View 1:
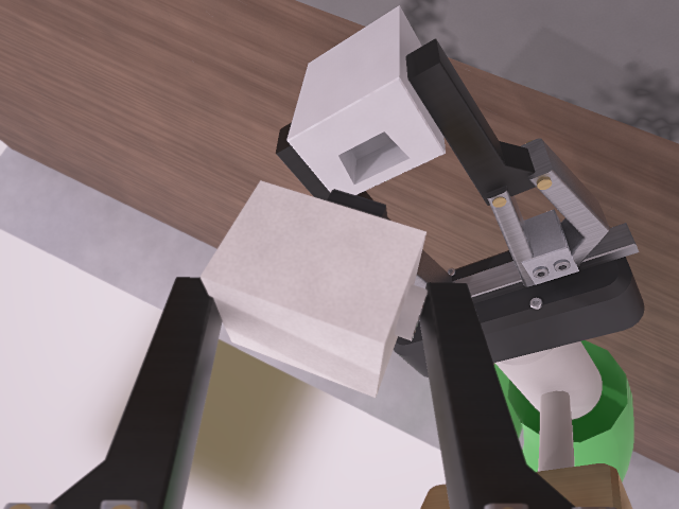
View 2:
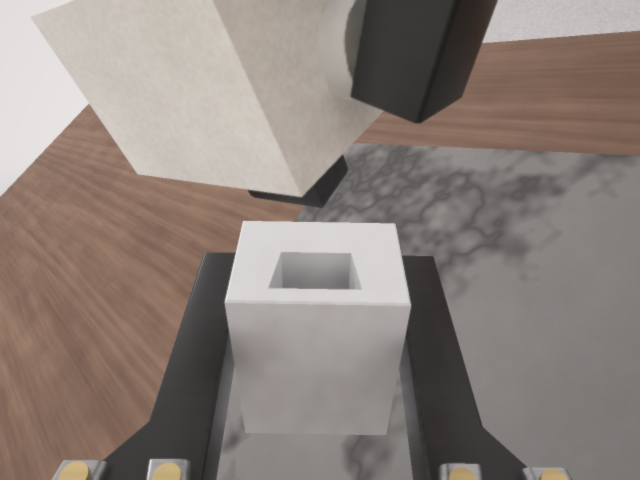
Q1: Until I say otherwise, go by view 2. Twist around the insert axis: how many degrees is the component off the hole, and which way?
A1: 36°, clockwise

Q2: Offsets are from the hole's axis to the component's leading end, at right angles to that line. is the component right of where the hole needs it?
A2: no

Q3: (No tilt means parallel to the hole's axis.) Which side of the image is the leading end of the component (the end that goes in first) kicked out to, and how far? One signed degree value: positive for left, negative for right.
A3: -20°

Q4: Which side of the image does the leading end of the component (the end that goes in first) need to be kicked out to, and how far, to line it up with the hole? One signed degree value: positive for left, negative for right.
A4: 20°

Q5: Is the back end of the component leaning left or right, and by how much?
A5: Left, 20°
